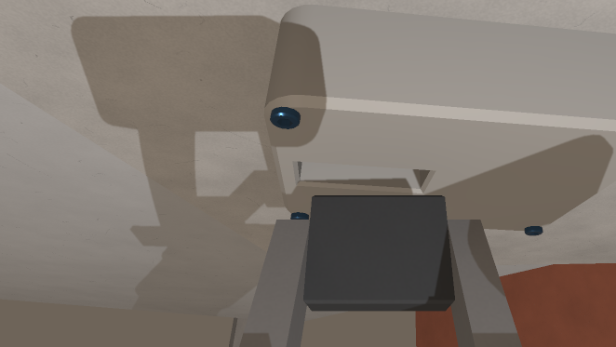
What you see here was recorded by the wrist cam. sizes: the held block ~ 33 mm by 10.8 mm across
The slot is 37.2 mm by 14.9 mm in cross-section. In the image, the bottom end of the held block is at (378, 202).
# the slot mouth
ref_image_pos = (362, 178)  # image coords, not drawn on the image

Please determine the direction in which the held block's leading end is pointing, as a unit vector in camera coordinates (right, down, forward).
[0.00, -0.85, 0.53]
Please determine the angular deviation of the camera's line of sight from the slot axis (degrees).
66 degrees
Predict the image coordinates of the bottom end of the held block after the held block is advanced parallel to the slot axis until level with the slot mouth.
(378, 166)
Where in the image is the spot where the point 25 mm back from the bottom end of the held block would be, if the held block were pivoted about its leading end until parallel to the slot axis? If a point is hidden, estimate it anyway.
(376, 306)
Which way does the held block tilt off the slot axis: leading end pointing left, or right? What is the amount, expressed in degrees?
left, 1 degree
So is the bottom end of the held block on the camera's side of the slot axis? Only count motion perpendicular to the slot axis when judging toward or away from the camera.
yes
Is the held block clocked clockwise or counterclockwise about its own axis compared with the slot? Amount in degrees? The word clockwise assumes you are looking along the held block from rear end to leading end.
counterclockwise, 6 degrees
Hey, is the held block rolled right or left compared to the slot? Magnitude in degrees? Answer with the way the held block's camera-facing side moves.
left, 6 degrees
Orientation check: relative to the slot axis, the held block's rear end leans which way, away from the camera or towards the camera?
towards
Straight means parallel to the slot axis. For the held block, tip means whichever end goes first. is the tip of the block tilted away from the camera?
yes
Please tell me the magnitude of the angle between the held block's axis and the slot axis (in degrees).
2 degrees
